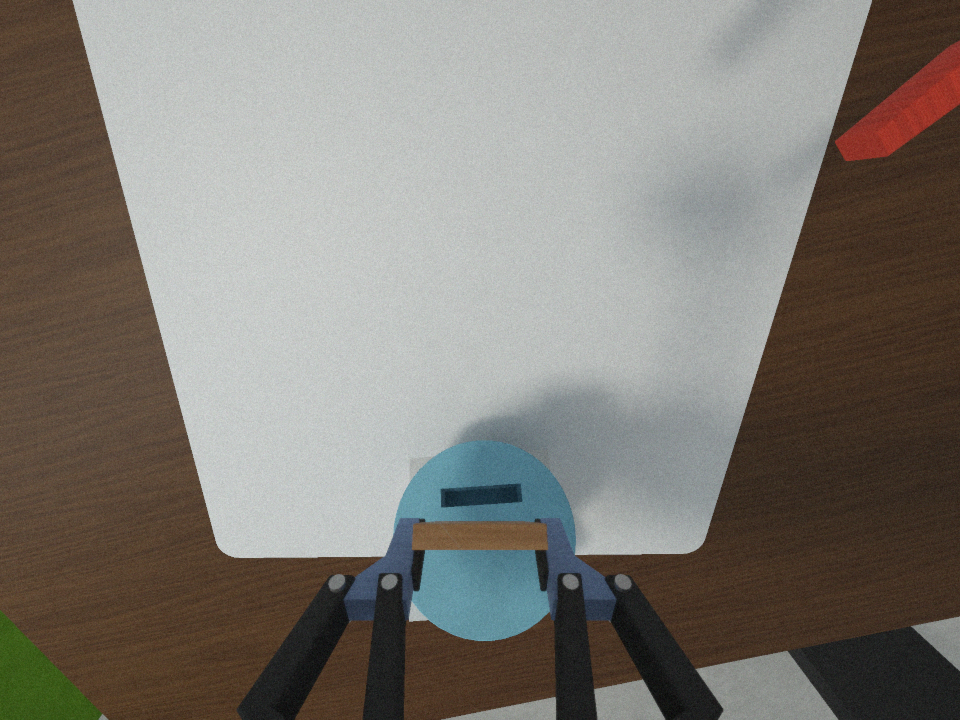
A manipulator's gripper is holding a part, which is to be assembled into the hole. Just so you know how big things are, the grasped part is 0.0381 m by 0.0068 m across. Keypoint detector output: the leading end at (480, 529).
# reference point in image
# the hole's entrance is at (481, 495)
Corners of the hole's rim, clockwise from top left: (440, 488), (520, 483), (522, 502), (441, 507)
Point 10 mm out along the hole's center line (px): (481, 494)

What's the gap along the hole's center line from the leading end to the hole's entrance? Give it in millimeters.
Unclear when looking along the axis: probably 2 to 23 mm. A side view would help.
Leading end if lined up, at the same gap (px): (481, 493)
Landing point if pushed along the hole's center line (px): (480, 528)

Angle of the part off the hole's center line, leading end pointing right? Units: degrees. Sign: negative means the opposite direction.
0

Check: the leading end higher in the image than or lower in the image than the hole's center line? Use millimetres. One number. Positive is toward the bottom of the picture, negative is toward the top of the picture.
15

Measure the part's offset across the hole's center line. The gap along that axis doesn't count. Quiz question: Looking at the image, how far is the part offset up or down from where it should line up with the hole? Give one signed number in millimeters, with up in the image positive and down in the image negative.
-15 mm

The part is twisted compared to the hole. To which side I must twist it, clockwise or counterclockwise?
Counterclockwise

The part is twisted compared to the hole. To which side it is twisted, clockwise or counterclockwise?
Clockwise
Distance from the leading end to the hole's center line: 15 mm
